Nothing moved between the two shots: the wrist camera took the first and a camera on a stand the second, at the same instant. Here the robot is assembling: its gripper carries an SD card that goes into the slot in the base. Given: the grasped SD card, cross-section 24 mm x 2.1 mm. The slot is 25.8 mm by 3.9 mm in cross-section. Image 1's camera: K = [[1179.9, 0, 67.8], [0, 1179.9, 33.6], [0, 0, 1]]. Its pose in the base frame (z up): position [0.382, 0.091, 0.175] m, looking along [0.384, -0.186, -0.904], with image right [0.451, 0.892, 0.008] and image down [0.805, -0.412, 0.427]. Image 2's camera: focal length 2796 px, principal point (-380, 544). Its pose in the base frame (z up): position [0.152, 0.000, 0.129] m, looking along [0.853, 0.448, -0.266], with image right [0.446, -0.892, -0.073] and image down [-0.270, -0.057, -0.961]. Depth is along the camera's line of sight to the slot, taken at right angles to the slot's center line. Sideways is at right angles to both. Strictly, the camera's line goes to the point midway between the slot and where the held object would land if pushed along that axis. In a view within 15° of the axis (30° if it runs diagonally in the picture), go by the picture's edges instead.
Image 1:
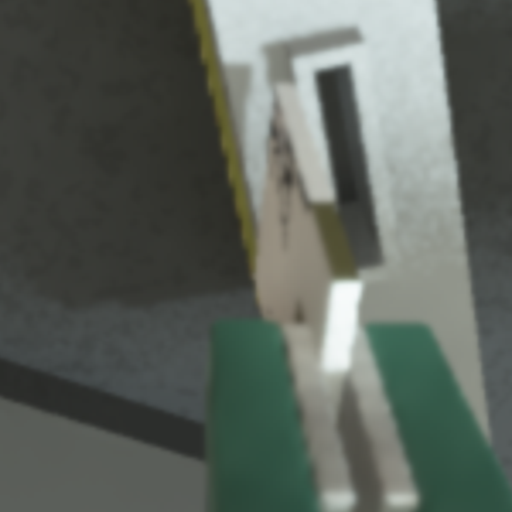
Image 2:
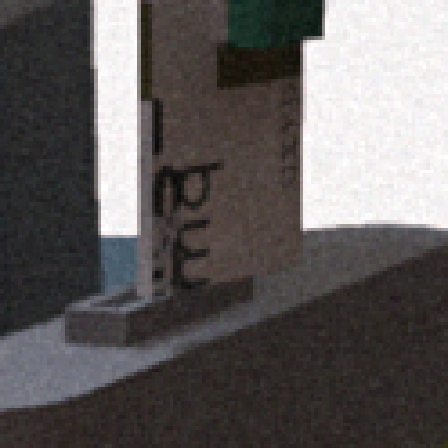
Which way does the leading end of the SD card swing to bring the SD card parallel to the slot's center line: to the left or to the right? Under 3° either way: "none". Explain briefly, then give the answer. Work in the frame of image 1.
Leading end at (273, 184)
30 mm back along its center line: (325, 384)
If it were straight, that would be at (334, 382)
The difference has a component of 9.1 px to the left
At about 12.25 px/mm, that's 9.1 / 12.25 = 0.7 mm
Its tail end leans asin(0.7 / 30) = 1° that way, so its leading end points to the right
Final answer: none
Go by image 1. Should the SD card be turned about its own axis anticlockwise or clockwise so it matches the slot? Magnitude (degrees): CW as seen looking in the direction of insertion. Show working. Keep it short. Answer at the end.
Across its leading end, its midline runs from (263, 183) to (283, 184)
Matched to the slot, that would run from (263, 186) to (283, 182)
So it's rolled about 15° clockwise
Final answer: 15° anticlockwise
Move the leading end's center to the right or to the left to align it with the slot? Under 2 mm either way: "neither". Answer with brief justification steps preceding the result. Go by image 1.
Leading end at (273, 184), slot at (350, 172)
Gap along the axis ≈ 1.2 mm
Pushed straight in, it lands at (271, 178)
Its miss has a component of 75.5 px to the left
Scale that way ≈ 9.56 px/mm
Offset = 75.5 / 9.56 = 7.9 mm
Final answer: Right
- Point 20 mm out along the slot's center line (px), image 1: (399, 289)
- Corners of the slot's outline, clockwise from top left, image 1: (312, 70), (351, 62), (384, 265), (349, 272)
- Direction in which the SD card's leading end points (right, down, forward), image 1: [0.02, -0.43, 0.90]
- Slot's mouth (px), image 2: (161, 285)
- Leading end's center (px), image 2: (221, 281)
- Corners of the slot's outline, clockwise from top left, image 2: (87, 306), (200, 264), (231, 266), (119, 308)
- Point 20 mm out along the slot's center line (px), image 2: (157, 107)
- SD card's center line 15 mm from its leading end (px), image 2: (222, 145)
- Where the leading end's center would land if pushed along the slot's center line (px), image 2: (221, 291)
